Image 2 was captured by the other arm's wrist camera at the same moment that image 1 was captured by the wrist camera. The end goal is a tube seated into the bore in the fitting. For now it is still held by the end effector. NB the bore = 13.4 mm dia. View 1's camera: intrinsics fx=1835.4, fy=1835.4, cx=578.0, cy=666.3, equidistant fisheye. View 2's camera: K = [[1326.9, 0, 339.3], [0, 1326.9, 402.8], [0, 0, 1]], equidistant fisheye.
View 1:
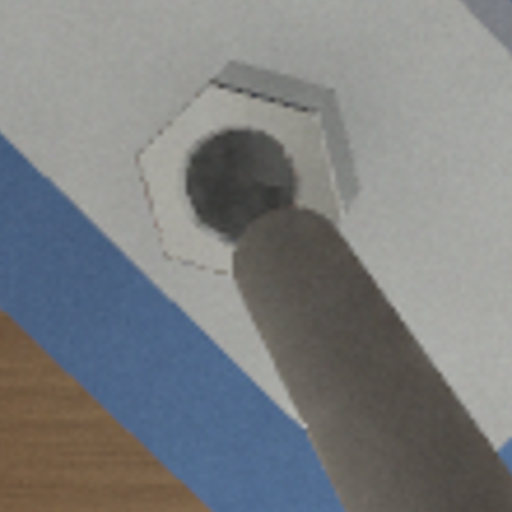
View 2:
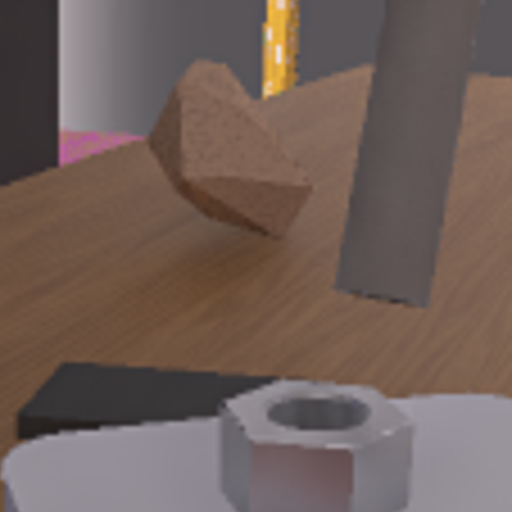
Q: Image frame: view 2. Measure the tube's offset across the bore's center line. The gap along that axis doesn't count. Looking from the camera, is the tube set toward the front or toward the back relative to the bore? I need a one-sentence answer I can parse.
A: It is set toward the back.
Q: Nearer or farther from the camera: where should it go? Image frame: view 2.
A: nearer
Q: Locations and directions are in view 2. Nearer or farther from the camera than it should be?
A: farther
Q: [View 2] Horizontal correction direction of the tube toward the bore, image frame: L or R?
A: L
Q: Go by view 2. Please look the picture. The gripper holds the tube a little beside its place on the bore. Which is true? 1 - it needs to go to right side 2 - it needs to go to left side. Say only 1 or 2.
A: 2
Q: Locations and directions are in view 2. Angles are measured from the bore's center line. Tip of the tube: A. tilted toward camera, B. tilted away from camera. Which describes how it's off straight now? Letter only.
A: A
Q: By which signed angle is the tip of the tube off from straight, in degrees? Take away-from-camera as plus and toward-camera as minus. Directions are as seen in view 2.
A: -19°
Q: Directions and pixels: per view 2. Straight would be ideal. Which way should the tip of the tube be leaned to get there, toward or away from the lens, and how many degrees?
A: Away from the lens, 19°
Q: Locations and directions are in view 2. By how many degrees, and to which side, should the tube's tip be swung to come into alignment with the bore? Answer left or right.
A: 7 degrees, right
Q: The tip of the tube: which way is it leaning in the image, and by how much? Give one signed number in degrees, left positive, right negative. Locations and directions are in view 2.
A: 7°
